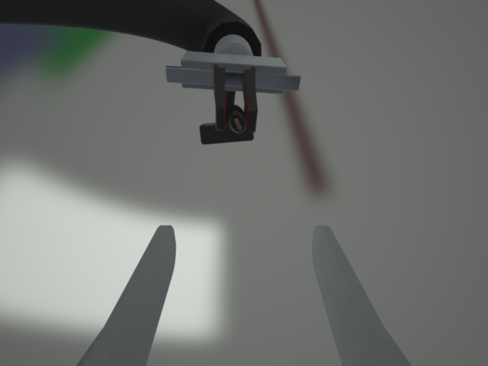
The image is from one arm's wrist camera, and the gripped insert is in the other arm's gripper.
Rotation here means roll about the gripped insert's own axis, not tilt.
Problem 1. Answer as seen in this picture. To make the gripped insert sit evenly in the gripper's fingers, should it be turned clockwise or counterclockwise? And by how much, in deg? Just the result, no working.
28.2 deg clockwise

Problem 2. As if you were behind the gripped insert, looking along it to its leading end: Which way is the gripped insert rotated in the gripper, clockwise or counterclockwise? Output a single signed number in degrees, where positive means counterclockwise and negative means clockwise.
-28.2

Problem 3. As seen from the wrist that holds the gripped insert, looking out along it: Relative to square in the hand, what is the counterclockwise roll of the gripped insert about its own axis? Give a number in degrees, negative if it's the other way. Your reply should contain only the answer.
-28.2

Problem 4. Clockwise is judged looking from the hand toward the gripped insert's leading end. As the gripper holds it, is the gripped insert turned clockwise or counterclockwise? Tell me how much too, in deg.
28.2 deg clockwise
